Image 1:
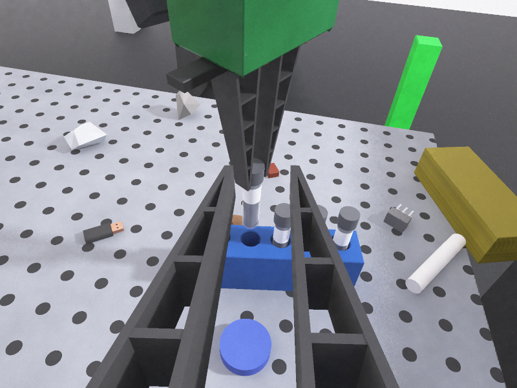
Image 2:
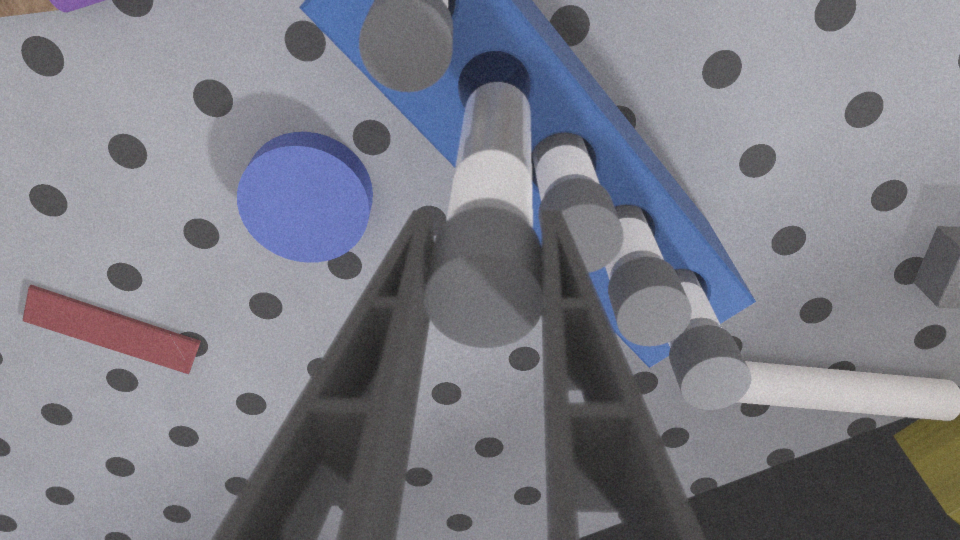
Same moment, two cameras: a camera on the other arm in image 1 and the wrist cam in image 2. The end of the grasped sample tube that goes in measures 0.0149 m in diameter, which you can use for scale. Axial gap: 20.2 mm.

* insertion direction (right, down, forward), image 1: [-0.05, 0.73, 0.68]
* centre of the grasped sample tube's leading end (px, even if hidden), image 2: (497, 111)
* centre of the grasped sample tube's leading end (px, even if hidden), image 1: (250, 223)
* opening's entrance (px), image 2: (494, 88)
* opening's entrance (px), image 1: (250, 238)

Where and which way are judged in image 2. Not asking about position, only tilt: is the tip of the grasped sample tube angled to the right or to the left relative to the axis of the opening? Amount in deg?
right, 4°

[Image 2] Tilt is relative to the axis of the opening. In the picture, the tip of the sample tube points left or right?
right

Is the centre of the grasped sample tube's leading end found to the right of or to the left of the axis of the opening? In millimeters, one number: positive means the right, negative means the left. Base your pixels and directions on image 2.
0.2

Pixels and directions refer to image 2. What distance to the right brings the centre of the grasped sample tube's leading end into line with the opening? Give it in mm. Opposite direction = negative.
-0.2
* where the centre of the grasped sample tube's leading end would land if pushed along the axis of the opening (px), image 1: (249, 237)

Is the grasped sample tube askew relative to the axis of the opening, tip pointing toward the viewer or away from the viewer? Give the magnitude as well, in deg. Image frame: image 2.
toward, 2°

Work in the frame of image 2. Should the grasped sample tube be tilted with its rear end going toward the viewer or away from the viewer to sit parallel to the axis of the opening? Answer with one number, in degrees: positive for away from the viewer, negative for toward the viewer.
-2

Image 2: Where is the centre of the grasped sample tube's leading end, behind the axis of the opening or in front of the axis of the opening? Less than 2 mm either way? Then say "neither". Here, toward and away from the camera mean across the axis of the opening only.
neither

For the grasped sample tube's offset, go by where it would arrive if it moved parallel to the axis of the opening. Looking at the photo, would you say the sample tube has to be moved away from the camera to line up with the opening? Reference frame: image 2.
Yes
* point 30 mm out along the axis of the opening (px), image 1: (251, 216)
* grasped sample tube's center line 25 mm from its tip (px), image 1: (251, 205)
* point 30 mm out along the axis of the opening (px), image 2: (499, 133)
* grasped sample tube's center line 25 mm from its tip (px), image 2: (494, 161)
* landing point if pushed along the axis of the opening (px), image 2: (494, 83)

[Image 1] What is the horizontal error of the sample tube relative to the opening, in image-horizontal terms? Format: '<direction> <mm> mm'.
left 1.0 mm

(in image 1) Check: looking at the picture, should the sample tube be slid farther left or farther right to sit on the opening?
Farther right

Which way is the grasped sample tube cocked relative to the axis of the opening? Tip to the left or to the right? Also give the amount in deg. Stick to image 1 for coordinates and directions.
0°
